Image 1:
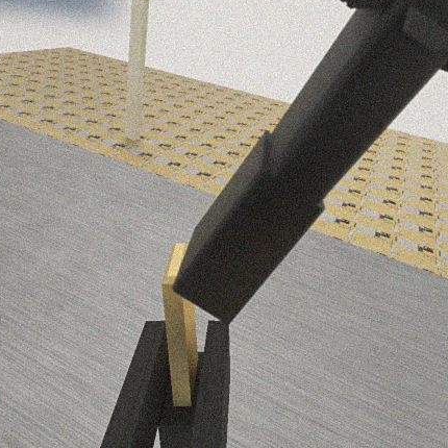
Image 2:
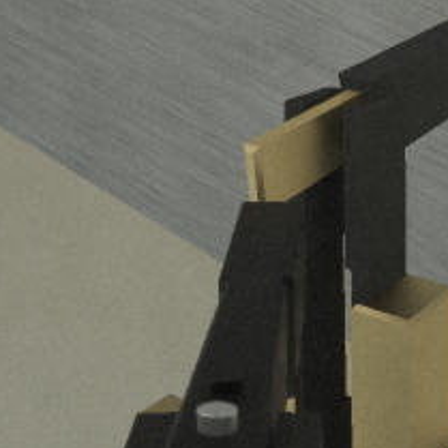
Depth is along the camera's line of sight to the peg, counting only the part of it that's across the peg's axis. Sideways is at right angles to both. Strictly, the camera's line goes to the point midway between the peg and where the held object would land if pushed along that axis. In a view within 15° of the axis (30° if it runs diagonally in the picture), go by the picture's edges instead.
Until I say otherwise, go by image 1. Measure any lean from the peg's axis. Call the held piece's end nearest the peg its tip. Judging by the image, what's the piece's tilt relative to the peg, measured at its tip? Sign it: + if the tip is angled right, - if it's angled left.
-34°
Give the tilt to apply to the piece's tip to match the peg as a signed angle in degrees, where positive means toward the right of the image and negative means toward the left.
+34°
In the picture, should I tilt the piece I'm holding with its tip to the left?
No
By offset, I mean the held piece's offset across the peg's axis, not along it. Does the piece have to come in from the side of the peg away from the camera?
No
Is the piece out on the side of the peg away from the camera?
No
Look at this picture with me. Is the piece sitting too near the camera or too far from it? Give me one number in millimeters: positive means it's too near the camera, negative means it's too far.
+11 mm
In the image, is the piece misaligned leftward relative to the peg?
No
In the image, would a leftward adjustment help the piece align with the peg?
Yes
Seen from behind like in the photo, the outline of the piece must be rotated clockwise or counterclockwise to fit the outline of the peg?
counterclockwise
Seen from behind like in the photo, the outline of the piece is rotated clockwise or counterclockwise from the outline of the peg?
clockwise
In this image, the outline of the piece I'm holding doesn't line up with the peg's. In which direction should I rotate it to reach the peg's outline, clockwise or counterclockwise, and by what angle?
Counterclockwise, 5°.
